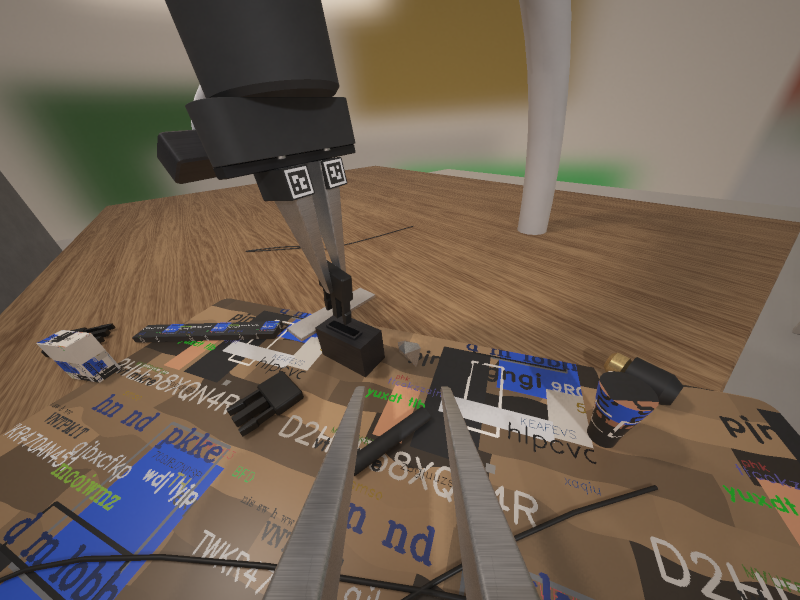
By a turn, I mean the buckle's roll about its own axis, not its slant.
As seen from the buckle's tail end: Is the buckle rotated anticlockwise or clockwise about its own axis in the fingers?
Clockwise
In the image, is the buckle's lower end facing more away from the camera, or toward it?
Away
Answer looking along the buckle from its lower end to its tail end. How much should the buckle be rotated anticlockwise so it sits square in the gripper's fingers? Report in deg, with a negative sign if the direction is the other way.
-9.1
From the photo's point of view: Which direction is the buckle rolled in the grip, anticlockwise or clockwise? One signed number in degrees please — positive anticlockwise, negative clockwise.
-9.1
